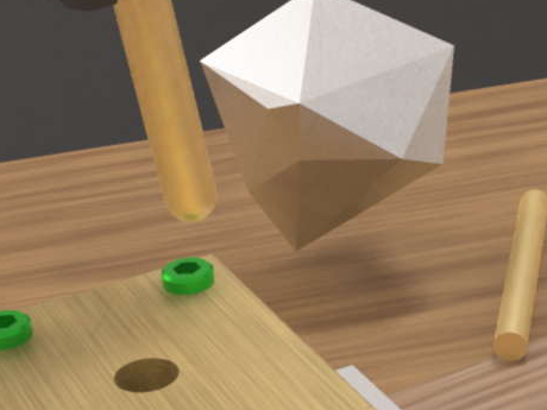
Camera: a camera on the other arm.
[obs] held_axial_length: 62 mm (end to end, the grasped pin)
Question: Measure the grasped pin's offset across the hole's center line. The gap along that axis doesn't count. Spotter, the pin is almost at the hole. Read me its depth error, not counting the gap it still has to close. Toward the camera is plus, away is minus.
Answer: -22 mm

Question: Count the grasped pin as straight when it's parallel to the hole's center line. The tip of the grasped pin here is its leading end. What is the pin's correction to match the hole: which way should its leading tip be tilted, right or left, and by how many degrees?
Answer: Left, 6 degrees

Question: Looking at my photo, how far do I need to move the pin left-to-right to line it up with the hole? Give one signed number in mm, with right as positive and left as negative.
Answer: -8 mm

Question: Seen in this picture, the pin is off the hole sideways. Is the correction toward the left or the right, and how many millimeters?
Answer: Toward the left, 8 mm
